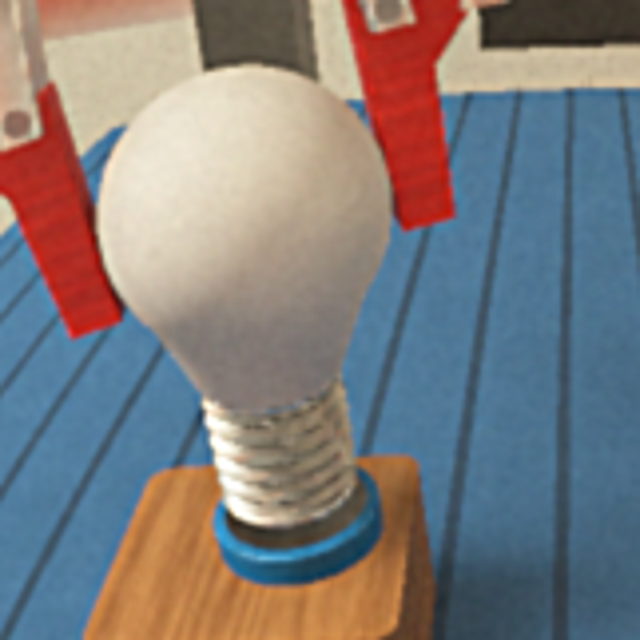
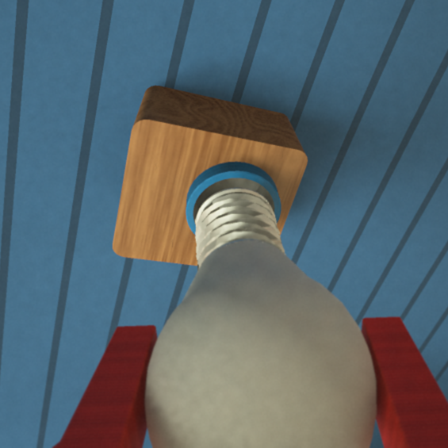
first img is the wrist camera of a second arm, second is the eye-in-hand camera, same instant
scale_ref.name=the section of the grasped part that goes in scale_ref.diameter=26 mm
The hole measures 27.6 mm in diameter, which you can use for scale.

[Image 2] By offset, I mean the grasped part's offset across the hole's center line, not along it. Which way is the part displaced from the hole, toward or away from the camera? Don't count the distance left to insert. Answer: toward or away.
toward

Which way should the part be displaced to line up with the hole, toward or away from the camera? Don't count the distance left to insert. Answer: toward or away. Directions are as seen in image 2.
away

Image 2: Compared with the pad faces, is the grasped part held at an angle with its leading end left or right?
left

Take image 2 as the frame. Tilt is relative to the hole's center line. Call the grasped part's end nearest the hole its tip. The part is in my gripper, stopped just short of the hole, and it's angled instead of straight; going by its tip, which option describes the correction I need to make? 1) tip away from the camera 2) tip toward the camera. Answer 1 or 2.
1

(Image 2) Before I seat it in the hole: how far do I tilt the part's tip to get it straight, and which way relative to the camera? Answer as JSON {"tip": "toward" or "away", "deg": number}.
{"tip": "away", "deg": 1.9}

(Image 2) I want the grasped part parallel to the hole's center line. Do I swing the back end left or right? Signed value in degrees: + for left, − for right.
+1.3
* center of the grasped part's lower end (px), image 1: [290, 487]
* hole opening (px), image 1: [295, 504]
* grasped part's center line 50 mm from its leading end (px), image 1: [249, 243]
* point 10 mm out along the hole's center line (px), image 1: [285, 460]
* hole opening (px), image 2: [234, 212]
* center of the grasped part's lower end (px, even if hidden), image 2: [234, 217]
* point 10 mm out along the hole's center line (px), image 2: [236, 231]
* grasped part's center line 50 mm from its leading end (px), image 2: [257, 357]
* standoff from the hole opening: 3.6 mm
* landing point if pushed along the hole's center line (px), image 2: [233, 211]
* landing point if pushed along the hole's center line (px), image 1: [294, 502]

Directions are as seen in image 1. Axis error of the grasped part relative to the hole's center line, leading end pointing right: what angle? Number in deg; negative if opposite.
-1.4

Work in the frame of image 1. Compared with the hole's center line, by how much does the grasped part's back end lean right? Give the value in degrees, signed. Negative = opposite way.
+1.4
